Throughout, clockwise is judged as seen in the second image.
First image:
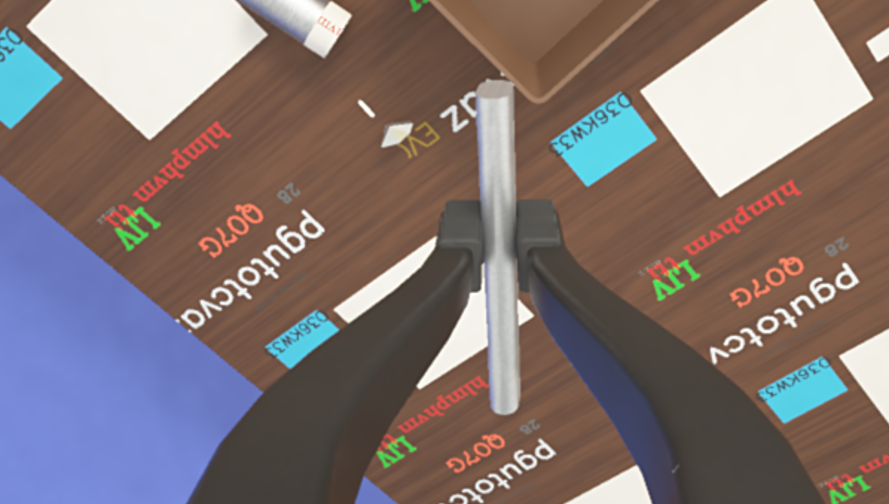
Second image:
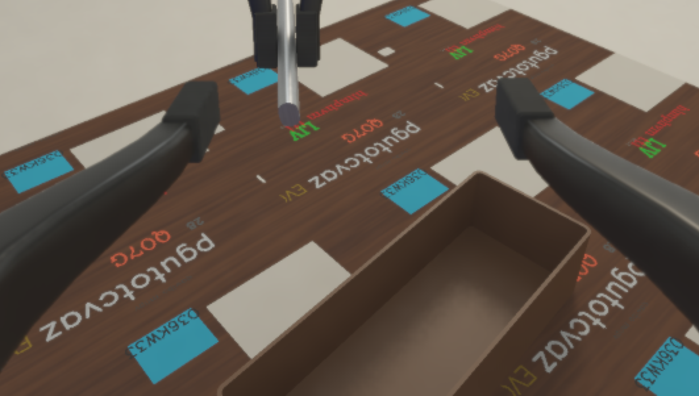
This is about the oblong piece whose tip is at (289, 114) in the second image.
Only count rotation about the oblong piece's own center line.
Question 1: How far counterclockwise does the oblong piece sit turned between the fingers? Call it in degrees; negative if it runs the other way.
9.6

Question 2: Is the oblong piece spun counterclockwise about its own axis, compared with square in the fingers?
Yes
